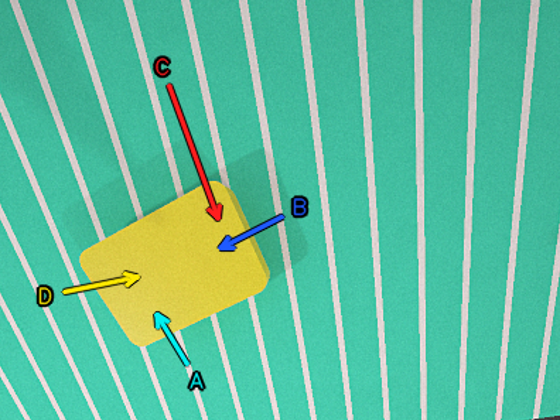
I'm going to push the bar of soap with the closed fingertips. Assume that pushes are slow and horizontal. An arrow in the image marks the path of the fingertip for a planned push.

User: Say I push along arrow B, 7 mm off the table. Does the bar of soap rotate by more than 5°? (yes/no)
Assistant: no

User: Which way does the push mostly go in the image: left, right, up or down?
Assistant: left
